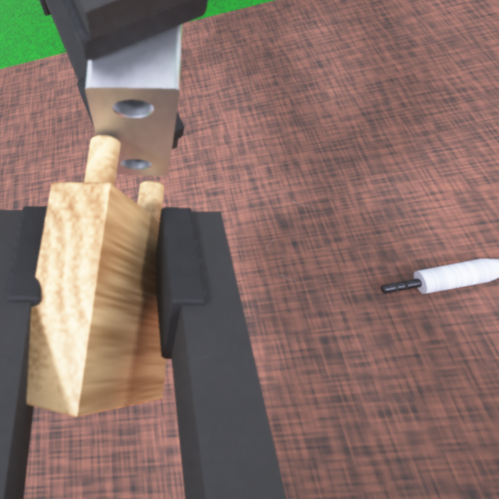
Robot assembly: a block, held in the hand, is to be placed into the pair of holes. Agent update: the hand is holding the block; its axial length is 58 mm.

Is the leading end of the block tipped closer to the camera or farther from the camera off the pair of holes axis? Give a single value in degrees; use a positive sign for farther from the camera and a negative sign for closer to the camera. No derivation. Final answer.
-1
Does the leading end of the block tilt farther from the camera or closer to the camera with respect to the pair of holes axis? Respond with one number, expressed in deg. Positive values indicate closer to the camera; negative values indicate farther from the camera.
+1
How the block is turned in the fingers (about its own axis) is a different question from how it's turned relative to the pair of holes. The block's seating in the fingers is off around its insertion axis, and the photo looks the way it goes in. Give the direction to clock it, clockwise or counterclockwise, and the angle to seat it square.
clockwise, 25°
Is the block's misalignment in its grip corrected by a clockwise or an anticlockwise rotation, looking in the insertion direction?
Clockwise
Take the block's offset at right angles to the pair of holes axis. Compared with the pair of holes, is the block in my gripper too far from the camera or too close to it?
It's too far from the camera.
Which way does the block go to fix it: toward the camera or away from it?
Toward the camera, 14 mm.
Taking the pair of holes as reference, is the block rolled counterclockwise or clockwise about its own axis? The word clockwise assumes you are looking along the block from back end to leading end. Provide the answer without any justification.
counterclockwise
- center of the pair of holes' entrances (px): [134, 140]
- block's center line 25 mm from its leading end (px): [118, 260]
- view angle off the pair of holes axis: 68°
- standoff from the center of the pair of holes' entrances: 1 mm
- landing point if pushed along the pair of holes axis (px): [131, 162]
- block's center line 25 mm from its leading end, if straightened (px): [125, 261]
